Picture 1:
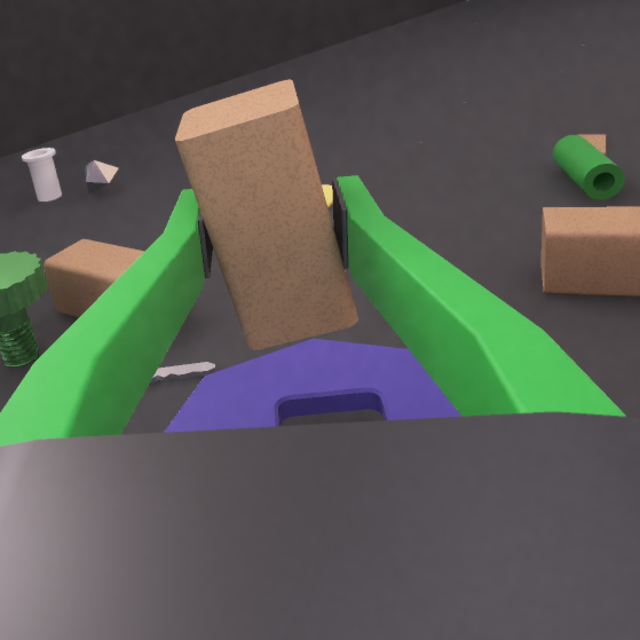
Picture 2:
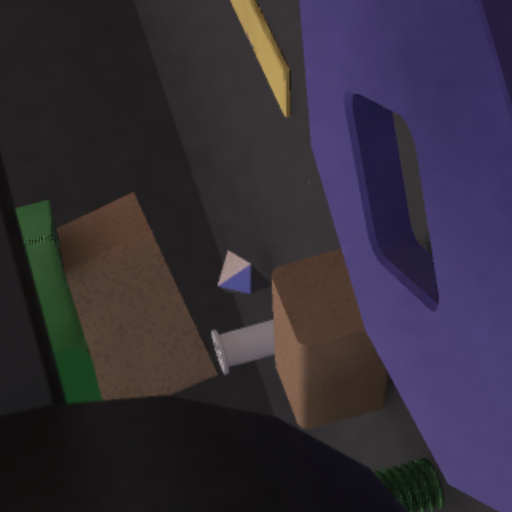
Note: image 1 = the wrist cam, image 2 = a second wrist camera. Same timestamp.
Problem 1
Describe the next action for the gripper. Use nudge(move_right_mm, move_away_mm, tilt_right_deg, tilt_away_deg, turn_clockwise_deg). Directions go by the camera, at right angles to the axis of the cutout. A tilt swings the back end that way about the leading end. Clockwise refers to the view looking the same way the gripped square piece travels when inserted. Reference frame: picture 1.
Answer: nudge(5.4, -4.5, 9, 0, 0)

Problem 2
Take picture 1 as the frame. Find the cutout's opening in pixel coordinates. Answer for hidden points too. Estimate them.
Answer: (333, 426)

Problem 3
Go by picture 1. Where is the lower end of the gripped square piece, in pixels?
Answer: (299, 309)

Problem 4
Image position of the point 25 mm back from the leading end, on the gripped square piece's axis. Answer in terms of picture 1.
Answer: (273, 226)

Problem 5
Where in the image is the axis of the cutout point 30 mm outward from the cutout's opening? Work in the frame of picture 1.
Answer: (323, 336)

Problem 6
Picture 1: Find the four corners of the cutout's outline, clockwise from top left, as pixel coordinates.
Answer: (277, 398), (379, 388), (399, 460), (281, 470)

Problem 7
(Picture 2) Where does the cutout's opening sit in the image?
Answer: (388, 196)

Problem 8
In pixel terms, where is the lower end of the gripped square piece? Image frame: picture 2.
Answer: (174, 280)

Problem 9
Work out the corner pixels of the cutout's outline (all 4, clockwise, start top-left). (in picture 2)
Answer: (343, 90), (409, 125), (439, 313), (372, 251)

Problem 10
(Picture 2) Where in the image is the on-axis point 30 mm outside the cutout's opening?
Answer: (206, 250)

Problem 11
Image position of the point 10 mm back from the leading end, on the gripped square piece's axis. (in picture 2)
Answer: (121, 303)

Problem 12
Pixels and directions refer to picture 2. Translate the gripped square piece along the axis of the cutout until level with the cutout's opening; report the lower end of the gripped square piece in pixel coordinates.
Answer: (384, 218)

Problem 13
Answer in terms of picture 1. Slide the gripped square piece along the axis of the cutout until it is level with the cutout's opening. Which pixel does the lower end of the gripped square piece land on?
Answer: (312, 418)
